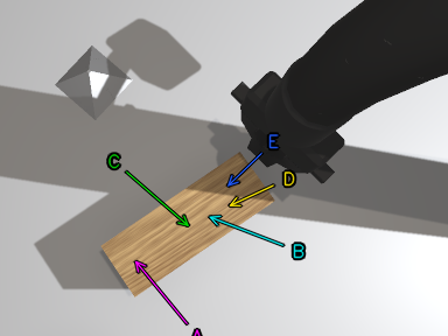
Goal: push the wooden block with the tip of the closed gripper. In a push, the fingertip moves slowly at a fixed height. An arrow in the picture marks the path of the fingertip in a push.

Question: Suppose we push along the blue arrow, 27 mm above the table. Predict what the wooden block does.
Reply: It slides along with almost no turn.
